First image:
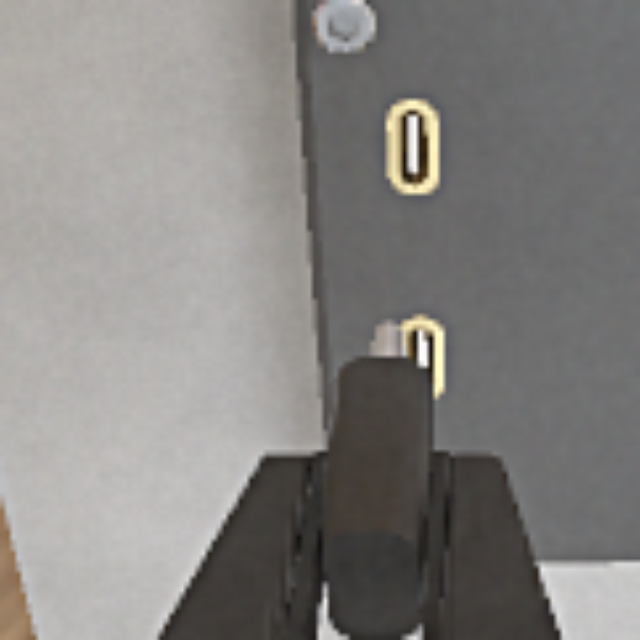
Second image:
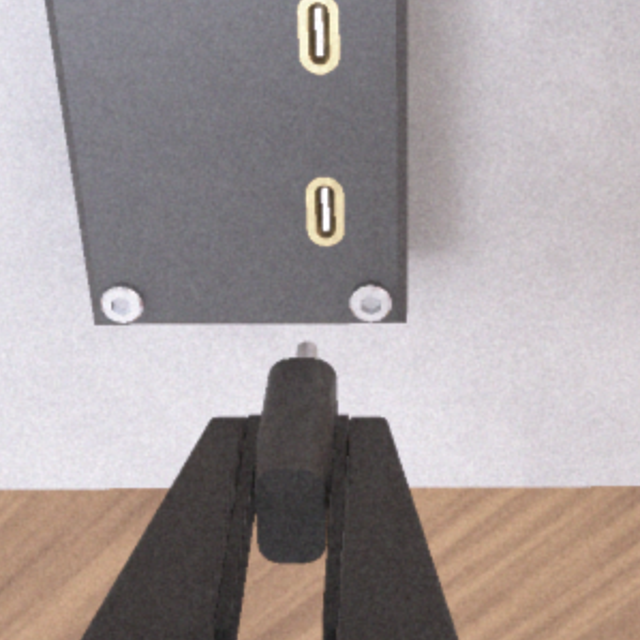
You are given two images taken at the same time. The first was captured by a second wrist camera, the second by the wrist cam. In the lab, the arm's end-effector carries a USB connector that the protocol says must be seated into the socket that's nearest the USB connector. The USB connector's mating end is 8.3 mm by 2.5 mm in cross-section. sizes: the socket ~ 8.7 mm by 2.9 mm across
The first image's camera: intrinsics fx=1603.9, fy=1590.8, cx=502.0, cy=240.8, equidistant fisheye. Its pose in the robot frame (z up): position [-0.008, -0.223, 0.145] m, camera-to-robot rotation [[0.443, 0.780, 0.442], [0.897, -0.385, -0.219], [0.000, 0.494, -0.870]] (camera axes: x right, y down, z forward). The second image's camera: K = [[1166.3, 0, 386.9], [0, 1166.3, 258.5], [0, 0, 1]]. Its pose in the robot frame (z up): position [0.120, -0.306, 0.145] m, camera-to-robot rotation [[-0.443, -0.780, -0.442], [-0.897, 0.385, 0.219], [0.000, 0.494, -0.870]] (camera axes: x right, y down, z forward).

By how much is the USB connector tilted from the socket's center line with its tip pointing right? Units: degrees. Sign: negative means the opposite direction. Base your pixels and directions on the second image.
1
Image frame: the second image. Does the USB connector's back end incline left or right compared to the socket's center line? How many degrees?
left, 1 degree
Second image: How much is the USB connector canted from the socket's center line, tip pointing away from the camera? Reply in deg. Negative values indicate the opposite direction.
4
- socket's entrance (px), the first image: (413, 148)
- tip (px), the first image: (391, 361)
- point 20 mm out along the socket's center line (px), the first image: (403, 242)
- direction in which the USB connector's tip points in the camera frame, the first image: [0.00, -0.55, 0.84]
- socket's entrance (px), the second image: (325, 211)
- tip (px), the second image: (308, 371)
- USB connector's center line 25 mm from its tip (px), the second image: (291, 508)
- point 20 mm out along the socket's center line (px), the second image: (318, 282)
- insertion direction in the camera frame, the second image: [0.00, -0.49, 0.87]
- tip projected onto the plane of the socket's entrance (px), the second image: (324, 211)
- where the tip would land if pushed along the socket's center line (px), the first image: (414, 148)
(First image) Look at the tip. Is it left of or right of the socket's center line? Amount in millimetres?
right, 0.1 mm
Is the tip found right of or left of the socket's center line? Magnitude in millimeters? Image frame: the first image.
right, 0.1 mm
